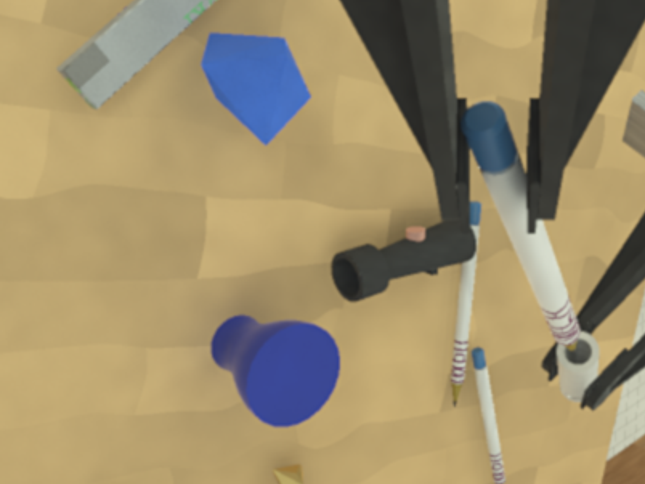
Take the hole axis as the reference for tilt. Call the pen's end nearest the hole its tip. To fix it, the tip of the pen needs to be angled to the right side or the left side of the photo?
It needs to be angled to the left side.
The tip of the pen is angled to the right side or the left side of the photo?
It is angled to the right side.
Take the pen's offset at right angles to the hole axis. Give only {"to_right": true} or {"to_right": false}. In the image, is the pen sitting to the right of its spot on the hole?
{"to_right": false}
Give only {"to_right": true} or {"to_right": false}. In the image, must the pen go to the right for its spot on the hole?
{"to_right": true}
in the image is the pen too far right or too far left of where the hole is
too far left
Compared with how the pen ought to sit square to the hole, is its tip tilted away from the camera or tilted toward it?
Toward it
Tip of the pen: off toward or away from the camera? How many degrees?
Toward, 3°
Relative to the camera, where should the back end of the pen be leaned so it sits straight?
Toward the camera
